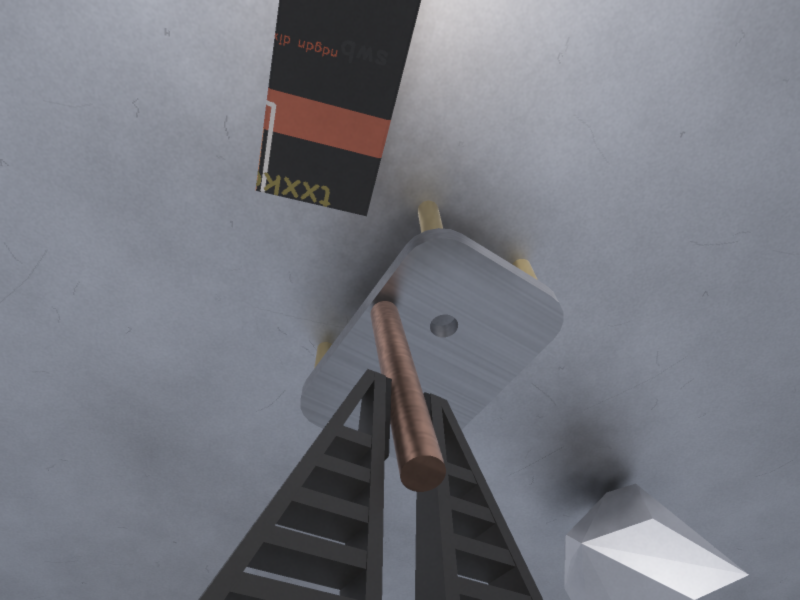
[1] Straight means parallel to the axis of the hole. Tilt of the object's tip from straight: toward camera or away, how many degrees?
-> Away, 9°
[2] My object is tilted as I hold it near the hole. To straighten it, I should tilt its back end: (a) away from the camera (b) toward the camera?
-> a
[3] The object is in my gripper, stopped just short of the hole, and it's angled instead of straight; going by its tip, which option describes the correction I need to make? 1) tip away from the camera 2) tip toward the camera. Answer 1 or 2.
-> 2
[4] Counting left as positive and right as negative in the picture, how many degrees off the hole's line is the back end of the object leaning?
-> -6°
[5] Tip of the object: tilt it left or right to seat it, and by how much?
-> Right by 6°
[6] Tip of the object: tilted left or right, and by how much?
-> Left by 6°
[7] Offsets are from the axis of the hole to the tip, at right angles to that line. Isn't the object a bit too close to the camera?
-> Yes
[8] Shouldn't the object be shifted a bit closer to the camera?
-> No
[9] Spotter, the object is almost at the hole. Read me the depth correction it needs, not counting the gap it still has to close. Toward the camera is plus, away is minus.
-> -7 mm
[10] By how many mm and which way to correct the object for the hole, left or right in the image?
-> 13 mm right
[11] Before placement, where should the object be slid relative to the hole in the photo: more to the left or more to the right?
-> It should be slid more to the right.
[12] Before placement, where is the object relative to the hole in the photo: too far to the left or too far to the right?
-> It's too far to the left.
